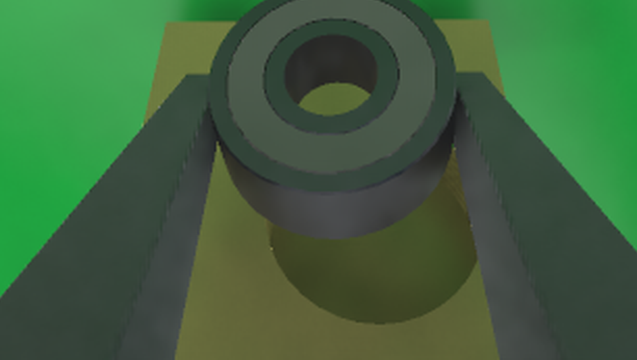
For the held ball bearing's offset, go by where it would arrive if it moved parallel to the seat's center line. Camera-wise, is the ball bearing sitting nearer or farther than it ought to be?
farther

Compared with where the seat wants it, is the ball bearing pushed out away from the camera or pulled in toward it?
Pushed out

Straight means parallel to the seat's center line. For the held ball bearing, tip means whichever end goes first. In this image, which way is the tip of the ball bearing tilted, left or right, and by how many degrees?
Right, 4 degrees

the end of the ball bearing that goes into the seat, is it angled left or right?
right

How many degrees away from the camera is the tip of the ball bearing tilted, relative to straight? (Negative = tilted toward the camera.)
4°

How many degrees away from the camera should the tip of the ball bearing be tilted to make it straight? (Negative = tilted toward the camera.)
-4°

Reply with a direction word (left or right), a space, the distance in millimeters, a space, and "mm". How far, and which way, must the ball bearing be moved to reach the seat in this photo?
right 6 mm

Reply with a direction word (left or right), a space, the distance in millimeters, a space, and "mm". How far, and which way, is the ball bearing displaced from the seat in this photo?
left 6 mm
